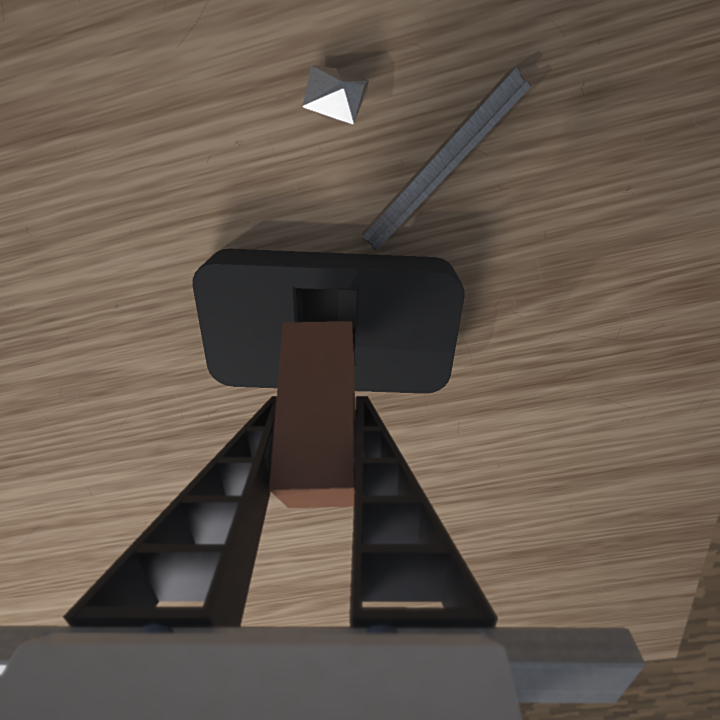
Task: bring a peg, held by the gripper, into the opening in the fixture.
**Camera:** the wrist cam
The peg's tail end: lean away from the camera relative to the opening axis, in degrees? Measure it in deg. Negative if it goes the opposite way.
31
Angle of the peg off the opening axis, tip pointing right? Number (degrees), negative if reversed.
-8
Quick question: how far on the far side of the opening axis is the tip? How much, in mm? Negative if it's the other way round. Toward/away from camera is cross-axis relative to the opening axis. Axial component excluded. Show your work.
Tip at [321, 345], opening at [326, 327]
Gap along the axis ≈ 16.0 mm
Pushed straight in, it lands at [325, 325]
Its miss has a component of 2.4 px closer to the camera
Scale that way ≈ 2.38 px/mm
Offset = 2.4 / 2.38 = 1.0 mm
So: -1.0
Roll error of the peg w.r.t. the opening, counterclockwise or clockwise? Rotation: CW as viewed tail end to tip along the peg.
counterclockwise
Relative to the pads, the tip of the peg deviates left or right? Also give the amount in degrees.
left, 1°
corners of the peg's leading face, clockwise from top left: [282, 322], [352, 321], [354, 364], [296, 366]
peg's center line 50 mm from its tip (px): [317, 497]
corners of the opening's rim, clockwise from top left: [295, 289], [356, 291], [354, 363], [298, 361]
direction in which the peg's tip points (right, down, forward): [-0.02, -0.88, 0.47]
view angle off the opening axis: 27°
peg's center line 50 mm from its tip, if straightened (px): [302, 445]
